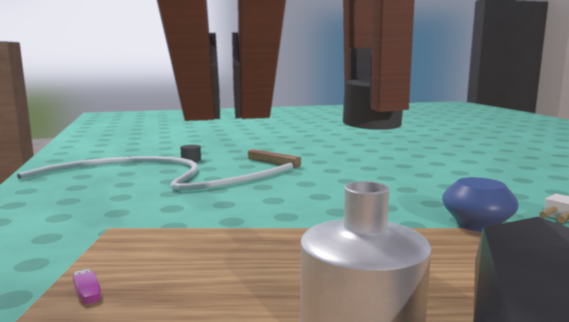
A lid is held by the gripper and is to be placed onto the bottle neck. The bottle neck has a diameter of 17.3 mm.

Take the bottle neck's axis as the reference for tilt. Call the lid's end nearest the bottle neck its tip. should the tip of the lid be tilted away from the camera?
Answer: no
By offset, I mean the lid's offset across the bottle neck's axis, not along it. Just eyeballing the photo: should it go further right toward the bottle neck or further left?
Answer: It should go further left.
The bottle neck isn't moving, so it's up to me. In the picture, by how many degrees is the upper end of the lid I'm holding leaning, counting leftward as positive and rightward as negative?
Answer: -2°
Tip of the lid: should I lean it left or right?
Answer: Right.
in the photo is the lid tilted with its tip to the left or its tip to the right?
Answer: left
